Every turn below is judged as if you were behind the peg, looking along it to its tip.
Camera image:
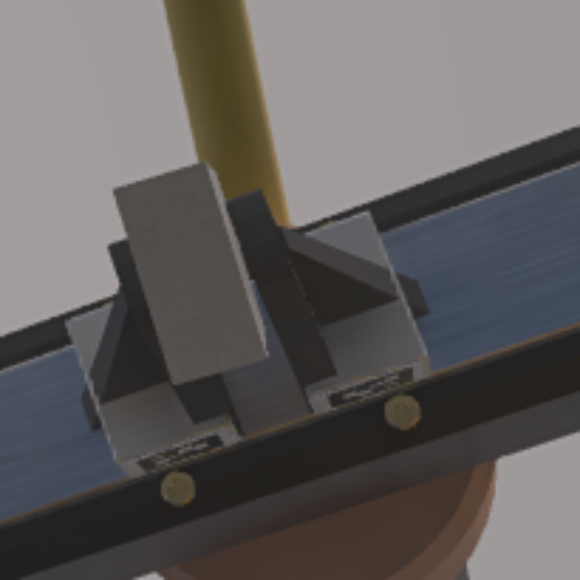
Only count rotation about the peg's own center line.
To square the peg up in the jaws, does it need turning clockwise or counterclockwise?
Clockwise
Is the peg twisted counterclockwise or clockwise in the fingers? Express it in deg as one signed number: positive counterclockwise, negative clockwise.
4
